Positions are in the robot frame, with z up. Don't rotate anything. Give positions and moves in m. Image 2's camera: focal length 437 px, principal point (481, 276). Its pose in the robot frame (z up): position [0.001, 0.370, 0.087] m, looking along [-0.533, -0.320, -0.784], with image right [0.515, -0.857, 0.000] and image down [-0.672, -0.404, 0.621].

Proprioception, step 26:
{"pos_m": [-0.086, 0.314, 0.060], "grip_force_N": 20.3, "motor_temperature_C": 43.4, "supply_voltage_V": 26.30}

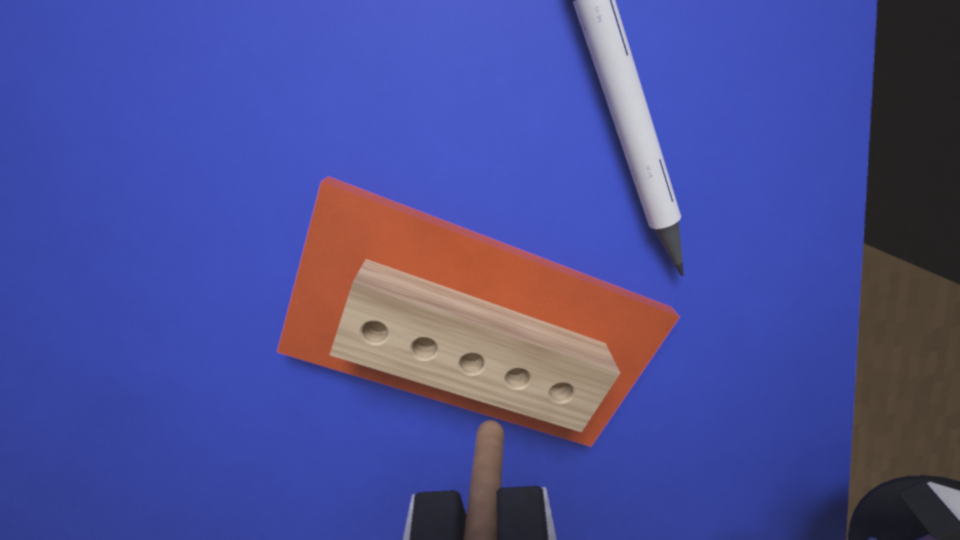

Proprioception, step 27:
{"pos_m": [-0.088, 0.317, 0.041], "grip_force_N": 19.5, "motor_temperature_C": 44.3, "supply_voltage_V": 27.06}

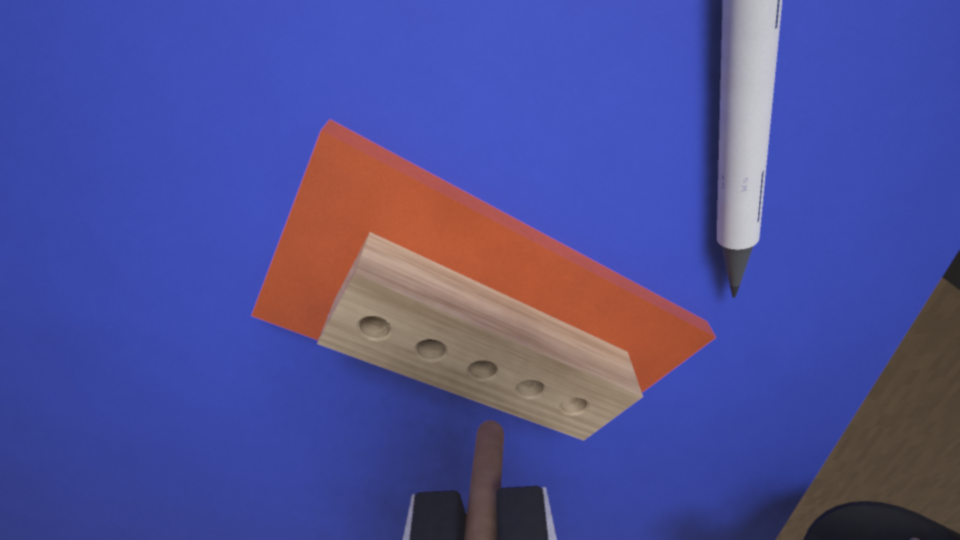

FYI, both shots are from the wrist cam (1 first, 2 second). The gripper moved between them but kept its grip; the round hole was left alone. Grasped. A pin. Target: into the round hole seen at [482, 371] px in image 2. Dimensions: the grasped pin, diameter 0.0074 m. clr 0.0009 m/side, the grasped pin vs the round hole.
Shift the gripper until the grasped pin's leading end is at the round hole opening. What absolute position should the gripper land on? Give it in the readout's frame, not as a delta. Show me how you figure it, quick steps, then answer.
Now at [-0.088, 0.317, 0.041]
Move by [-0.005, 0.000, -0.022]
x: -0.088 - 0.005 = -0.093
y: 0.317 + 0.000 = 0.317
z: 0.041 - 0.022 = 0.019
So: [-0.093, 0.317, 0.019]
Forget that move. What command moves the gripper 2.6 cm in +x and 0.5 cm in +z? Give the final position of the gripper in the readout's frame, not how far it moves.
[-0.062, 0.317, 0.046]
